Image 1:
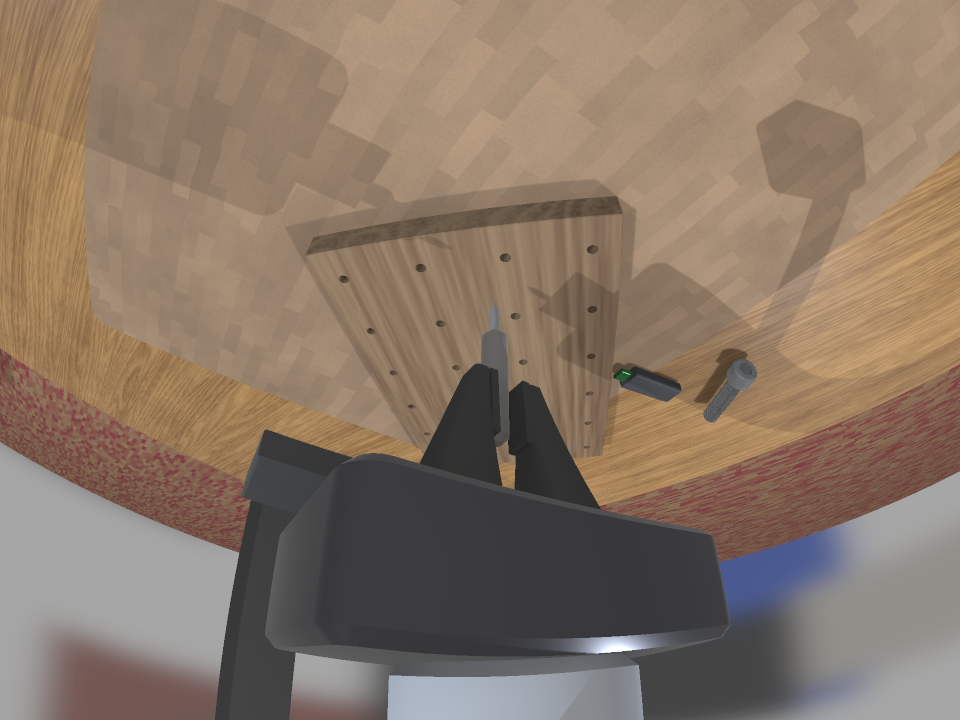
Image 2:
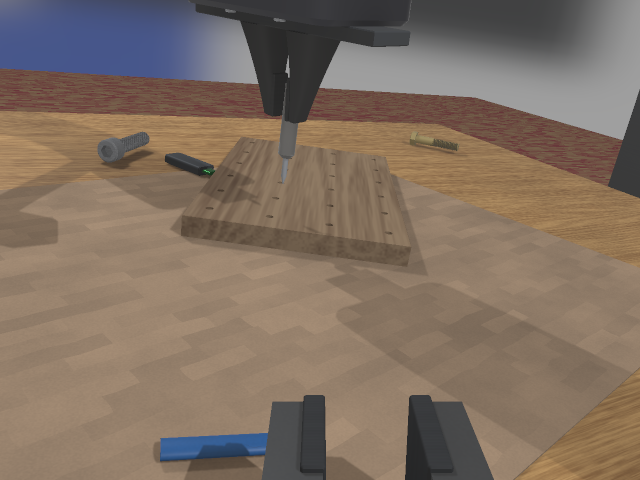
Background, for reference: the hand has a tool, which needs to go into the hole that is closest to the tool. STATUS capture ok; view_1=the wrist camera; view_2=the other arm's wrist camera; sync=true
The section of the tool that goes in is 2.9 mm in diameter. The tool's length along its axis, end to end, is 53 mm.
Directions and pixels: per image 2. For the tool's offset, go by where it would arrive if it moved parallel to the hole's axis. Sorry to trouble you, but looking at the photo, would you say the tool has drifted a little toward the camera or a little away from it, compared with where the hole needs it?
away
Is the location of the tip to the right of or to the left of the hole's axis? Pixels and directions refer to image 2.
Right
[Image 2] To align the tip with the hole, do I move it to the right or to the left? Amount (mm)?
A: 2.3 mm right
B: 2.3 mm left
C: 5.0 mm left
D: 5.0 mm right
C
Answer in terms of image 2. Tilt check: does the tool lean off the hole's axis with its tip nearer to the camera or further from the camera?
Nearer
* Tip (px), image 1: (494,302)
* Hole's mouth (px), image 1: (505,257)
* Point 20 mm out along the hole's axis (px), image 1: (506,296)
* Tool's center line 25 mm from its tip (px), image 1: (494,361)
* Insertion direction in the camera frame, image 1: [0.03, -0.79, 0.61]
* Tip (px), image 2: (282,183)
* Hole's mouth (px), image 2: (269,216)
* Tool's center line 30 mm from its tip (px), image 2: (289,126)
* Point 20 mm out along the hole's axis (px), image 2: (273,180)
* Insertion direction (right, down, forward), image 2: [-0.13, 0.92, 0.37]
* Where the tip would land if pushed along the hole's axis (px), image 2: (279,214)
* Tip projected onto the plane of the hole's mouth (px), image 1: (494,269)
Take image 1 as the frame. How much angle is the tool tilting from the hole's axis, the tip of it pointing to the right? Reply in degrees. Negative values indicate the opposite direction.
0
